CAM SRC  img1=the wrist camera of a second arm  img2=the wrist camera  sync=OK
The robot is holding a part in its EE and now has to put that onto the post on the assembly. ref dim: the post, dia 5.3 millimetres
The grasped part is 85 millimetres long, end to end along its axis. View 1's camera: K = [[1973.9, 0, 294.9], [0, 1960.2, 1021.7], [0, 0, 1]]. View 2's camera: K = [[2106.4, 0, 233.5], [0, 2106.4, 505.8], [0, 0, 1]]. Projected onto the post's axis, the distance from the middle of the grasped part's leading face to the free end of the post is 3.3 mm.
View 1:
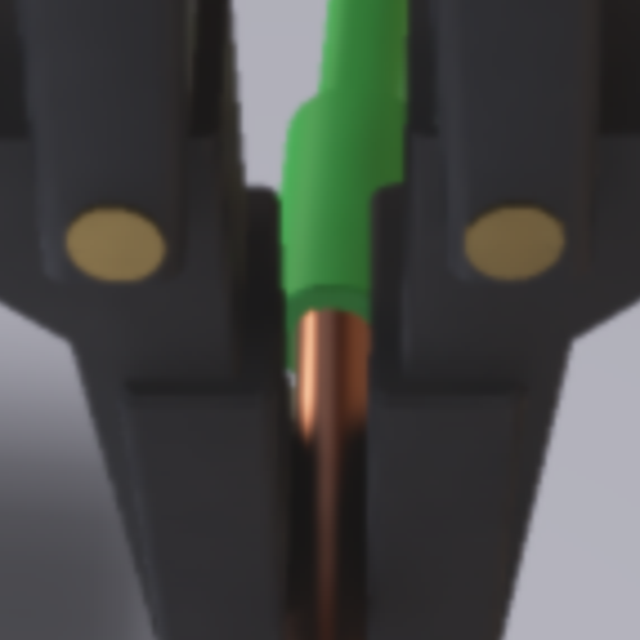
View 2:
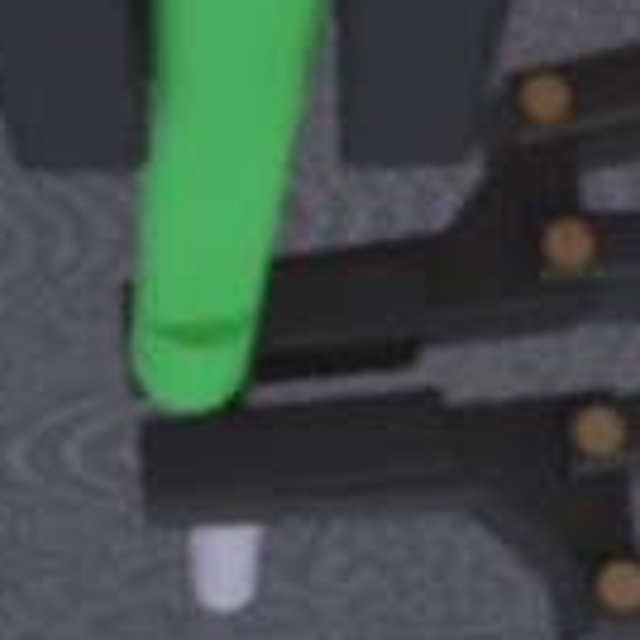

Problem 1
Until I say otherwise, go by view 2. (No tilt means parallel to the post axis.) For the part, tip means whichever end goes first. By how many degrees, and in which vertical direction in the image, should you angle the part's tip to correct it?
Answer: 4° up
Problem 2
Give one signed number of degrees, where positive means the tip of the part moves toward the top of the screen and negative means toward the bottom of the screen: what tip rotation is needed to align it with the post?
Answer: 4
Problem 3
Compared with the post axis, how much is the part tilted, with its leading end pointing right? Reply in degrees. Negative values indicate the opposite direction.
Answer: -3
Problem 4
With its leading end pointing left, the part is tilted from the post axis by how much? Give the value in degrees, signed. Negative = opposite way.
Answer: 3
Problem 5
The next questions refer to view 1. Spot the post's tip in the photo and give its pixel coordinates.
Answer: (332, 337)
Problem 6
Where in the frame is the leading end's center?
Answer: (338, 340)
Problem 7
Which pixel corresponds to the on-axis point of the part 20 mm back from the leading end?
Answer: (359, 122)
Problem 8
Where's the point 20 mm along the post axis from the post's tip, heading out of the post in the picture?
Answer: (337, 125)
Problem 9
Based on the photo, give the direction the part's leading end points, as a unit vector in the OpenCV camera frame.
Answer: [-0.09, 0.93, -0.36]
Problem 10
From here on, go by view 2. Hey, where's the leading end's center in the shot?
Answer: (189, 356)
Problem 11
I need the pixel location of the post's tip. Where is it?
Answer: (230, 363)
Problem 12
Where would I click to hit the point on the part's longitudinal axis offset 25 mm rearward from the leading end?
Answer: (202, 257)
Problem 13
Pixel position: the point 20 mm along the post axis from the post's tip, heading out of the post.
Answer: (231, 305)
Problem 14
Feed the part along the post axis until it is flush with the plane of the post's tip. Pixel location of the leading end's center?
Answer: (189, 365)
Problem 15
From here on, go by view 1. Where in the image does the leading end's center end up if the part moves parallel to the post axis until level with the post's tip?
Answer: (337, 376)
